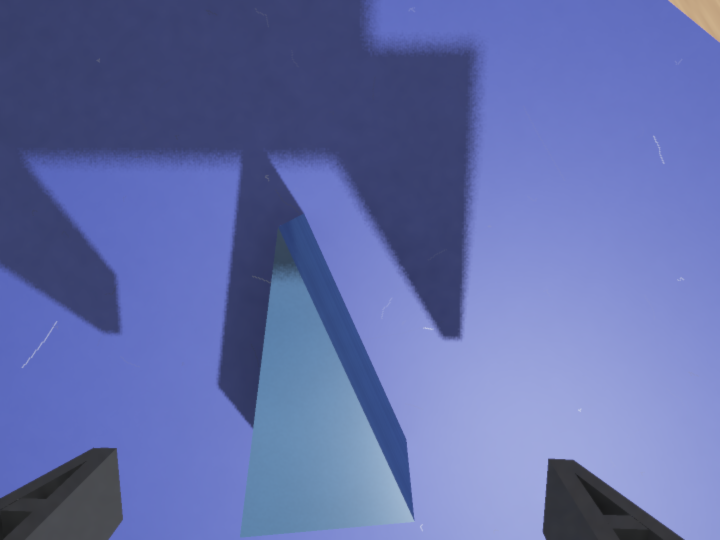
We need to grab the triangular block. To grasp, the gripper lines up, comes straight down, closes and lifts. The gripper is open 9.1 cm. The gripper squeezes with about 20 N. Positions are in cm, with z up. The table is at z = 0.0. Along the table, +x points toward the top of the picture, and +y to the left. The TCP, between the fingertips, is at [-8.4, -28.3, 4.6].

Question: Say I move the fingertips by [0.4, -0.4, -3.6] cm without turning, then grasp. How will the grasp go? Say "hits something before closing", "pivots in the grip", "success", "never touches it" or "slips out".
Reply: success

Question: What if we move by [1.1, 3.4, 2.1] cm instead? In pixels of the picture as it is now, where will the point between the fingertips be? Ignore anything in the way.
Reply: [121, 501]
